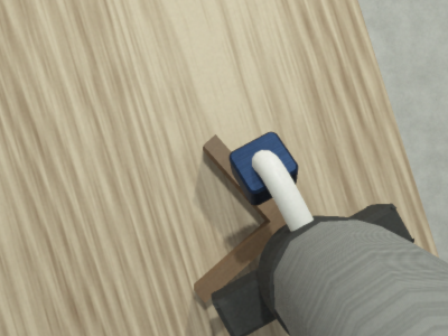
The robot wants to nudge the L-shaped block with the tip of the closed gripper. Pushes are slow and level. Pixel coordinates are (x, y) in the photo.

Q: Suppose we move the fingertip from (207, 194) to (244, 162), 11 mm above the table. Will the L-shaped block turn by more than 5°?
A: Yes.
